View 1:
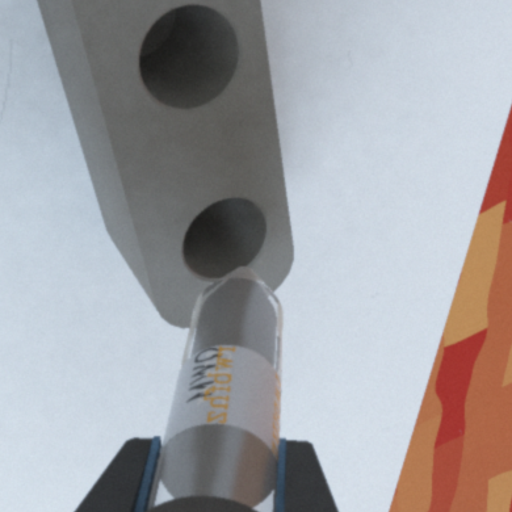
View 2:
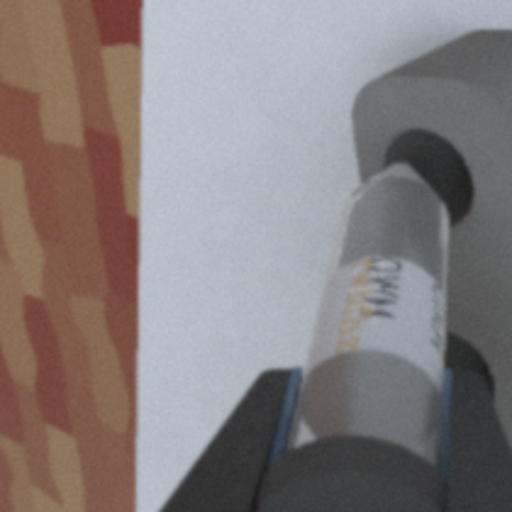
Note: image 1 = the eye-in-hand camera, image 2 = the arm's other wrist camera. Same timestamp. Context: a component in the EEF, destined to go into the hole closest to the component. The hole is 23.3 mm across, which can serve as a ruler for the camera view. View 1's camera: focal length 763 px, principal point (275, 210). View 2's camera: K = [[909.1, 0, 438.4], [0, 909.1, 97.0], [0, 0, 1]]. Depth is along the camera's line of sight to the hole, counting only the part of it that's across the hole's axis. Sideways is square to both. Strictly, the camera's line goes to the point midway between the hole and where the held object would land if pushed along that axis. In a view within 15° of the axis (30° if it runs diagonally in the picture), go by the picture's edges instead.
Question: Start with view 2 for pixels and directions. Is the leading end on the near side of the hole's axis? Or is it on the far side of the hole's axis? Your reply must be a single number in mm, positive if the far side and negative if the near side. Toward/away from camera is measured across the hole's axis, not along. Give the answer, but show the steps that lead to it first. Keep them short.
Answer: View 2: leading end at (401, 173), hole at (425, 180)
View 1: leading end at (244, 275), hole at (226, 240)
Let g be the gap along the axis, d the offset away from view 2's camera, and s the offset downward in view 2
s ≈ -4.2 mm
In view 2 it looks 3.3 mm out along the axis: 0.65 g + 0.76 d + 0.01 s = 3.3
In view 1 it looks -2.5 mm across the axis (right is positive): 0.99 d - 0.16 s = -2.5
Solving: g = 8.9 mm, d = -3.2 mm
Answer: -3.2
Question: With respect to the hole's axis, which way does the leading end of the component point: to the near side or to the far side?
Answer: Far side
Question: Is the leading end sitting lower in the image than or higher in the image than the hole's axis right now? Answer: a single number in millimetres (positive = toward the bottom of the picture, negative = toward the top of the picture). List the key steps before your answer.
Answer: Leading end at (401, 173), hole at (425, 180)
Gap along the axis ≈ 8.9 mm
Pushed straight in, it lands at (424, 158)
Its miss has a component of 19.5 px toward the top of the picture
Scale that way ≈ 4.64 px/mm
Offset = 19.5 / 4.64 = 4.2 mm
Answer: -4.2
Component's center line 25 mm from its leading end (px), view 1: (236, 333)
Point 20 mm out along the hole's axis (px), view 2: (372, 218)
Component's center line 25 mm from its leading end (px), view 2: (391, 242)
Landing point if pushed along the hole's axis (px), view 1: (228, 257)
